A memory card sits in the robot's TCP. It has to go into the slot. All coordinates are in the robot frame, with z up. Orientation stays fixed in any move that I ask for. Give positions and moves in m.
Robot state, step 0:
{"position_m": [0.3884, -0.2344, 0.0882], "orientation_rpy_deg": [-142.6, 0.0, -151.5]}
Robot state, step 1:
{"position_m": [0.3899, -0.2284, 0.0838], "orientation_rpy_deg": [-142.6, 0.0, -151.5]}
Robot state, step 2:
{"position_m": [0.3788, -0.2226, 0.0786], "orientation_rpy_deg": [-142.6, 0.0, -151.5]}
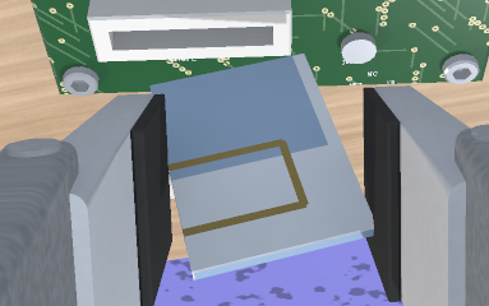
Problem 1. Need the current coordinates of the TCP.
[0.3788, -0.2226, 0.0786]
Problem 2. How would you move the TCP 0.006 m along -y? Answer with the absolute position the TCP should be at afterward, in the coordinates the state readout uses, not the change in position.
[0.3788, -0.2286, 0.0786]
